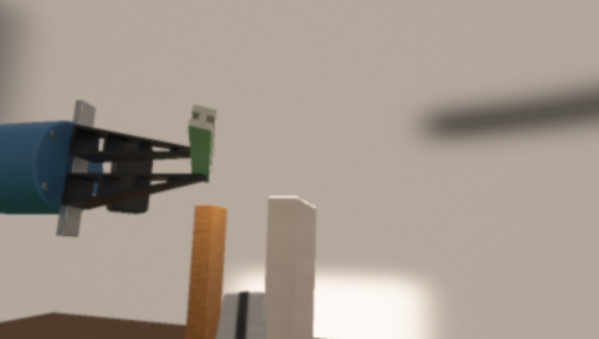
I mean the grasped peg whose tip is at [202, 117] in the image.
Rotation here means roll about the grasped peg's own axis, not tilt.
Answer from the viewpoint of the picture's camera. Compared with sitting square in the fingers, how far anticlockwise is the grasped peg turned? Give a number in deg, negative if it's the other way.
-9
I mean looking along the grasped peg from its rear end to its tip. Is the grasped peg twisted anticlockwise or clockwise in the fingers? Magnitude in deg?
9° anticlockwise
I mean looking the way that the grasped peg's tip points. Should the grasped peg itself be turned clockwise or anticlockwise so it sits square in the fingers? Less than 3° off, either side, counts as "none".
Clockwise
